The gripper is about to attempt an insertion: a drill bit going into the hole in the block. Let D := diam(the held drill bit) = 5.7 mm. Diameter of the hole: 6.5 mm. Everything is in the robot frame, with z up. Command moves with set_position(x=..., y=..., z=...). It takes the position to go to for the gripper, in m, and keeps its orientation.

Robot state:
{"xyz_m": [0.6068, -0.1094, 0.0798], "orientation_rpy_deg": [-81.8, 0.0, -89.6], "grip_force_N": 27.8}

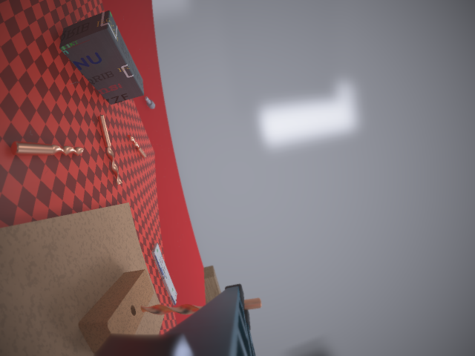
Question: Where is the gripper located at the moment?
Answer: [0.6068, -0.1094, 0.0798]
